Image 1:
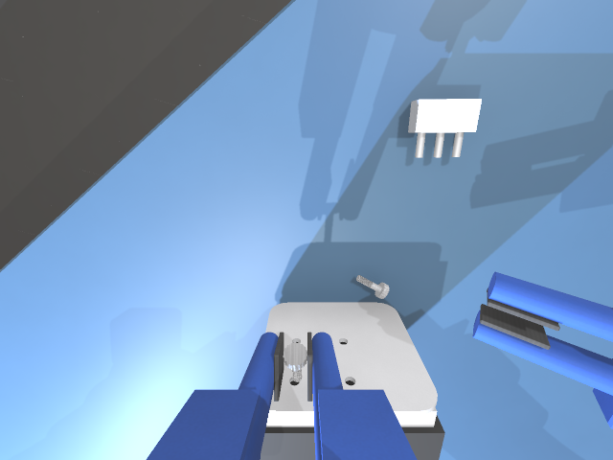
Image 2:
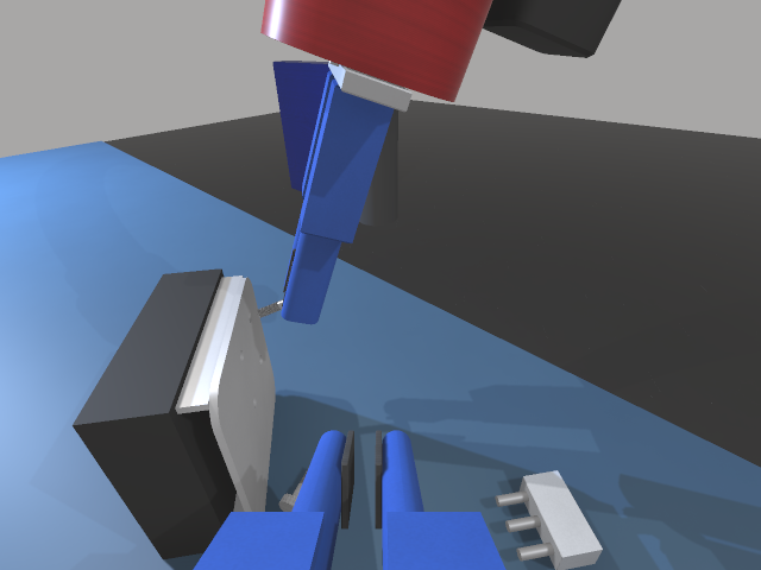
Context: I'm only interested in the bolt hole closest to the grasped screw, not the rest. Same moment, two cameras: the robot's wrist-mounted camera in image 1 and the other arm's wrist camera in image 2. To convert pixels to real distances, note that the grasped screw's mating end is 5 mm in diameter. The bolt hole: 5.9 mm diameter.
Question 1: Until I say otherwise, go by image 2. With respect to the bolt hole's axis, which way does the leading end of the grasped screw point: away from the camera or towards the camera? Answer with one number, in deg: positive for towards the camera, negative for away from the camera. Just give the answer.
-9
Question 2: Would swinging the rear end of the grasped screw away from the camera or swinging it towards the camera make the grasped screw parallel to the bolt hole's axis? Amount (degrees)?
Away, 9 degrees
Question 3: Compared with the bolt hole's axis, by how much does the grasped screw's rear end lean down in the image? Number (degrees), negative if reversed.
-15
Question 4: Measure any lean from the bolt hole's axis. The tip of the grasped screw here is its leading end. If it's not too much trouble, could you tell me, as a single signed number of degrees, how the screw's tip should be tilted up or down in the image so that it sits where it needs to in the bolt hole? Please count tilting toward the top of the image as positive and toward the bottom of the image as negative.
+15°
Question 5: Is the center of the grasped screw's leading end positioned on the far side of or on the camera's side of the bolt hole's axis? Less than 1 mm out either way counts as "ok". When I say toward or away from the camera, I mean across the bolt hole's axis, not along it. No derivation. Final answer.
Camera's side
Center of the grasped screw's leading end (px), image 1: x=297, y=377
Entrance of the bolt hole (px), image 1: x=294, y=380
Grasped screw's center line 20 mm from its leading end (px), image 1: x=295, y=358
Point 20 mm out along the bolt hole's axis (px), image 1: x=294, y=352
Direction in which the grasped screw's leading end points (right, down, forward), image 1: [0.02, 0.79, 0.61]
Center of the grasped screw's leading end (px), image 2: x=259, y=313
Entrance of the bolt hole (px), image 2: x=250, y=317
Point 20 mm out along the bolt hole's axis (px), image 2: x=288, y=313
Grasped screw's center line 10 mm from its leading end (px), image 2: x=276, y=306
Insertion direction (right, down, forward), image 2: [-0.99, 0.10, -0.11]
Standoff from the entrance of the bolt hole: 5 mm
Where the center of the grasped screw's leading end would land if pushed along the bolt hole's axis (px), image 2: x=248, y=314
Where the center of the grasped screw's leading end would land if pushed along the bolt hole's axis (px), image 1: x=297, y=385
